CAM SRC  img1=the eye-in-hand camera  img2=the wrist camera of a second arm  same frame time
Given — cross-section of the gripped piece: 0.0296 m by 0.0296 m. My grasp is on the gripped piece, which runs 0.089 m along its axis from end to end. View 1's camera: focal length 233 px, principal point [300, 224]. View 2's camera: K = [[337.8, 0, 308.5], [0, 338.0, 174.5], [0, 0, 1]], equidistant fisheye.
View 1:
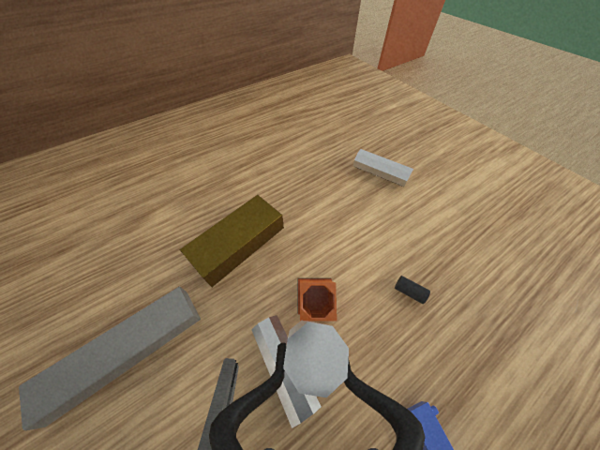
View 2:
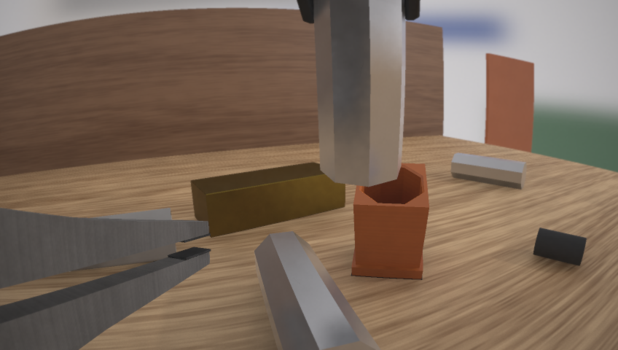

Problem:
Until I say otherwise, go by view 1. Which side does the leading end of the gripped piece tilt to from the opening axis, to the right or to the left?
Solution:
left
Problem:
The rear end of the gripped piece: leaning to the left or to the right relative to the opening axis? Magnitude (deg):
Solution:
1.7 degrees right
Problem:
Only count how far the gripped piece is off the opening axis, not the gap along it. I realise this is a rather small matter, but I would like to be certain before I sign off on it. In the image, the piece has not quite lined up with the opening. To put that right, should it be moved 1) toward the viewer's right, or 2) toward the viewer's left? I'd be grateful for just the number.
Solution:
1
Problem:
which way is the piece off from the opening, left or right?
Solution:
left
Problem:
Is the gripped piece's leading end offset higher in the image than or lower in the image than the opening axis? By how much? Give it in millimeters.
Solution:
27 mm lower
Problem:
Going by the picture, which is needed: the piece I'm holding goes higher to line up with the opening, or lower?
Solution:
higher
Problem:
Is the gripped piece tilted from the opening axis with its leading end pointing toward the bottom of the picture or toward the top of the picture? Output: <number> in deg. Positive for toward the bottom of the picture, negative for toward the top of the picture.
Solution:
10.7
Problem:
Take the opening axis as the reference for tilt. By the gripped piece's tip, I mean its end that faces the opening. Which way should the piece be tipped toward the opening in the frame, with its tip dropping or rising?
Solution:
rising
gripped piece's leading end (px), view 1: [306, 340]
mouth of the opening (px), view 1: [318, 301]
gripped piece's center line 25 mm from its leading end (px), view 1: [308, 343]
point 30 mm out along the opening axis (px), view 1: [320, 306]
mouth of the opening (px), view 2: [392, 182]
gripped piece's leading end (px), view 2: [361, 167]
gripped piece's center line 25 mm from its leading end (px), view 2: [361, 104]
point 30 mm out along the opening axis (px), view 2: [393, 129]
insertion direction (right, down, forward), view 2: [0.12, 0.81, 0.58]
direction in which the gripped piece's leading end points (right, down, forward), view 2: [0.05, 0.90, 0.43]
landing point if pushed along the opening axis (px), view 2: [362, 219]
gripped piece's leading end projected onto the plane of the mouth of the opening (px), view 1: [305, 331]
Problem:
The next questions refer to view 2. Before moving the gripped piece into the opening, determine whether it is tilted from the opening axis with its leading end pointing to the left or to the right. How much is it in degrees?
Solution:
2.2 degrees left
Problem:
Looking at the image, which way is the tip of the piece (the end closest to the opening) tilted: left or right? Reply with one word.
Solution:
left
